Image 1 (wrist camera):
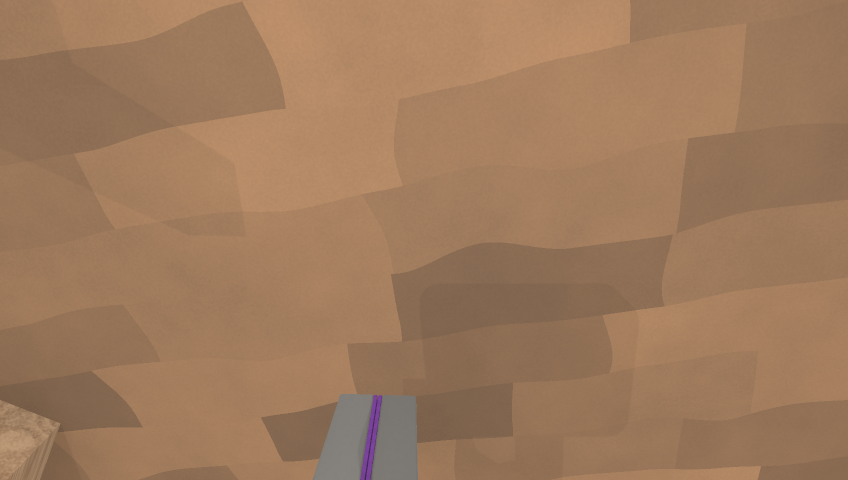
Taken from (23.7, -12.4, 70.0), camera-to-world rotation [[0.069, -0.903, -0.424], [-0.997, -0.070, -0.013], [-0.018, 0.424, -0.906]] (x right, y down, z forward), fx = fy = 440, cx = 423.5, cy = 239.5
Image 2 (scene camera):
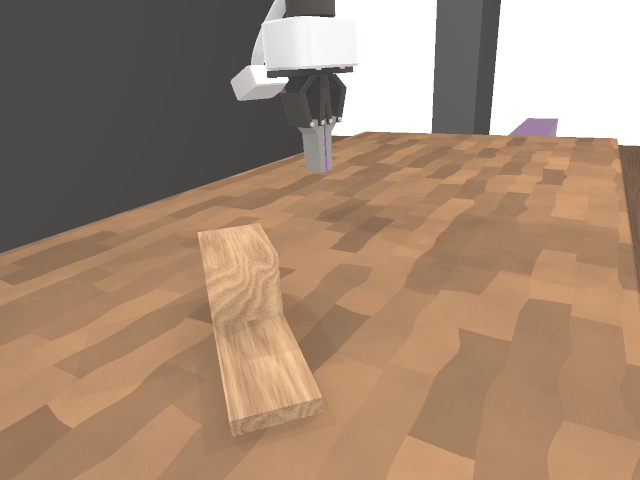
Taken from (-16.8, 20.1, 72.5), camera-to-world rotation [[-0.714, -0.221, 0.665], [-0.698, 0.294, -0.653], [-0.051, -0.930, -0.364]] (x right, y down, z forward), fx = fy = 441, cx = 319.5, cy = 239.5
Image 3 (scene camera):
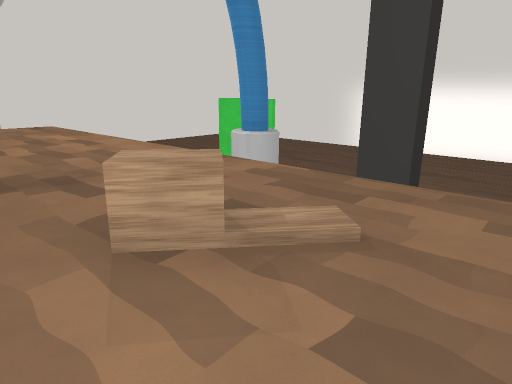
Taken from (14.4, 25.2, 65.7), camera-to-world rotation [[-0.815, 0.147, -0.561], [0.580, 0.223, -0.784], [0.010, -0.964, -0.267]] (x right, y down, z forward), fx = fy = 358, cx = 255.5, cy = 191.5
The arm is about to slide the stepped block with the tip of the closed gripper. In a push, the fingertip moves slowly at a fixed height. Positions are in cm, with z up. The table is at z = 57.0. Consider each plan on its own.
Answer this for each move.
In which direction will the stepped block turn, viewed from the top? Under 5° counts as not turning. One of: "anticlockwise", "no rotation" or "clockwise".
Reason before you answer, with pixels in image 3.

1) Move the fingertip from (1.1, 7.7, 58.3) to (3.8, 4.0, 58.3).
Center of mass: (193, 202)
Path: (266, 211) to (202, 204)
Looking along the push, its line passes 2.2 cm right of the center of mass.
Pushing on the right turns it counterclockwise.
Answer: anticlockwise

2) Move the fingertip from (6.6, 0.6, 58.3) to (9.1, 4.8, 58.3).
Center of mass: (193, 202)
Path: (145, 198) to (127, 222)
Looking along the push, its line passes 3.8 cm right of the center of mass.
Pushing on the right turns it counterclockwise.
Answer: anticlockwise
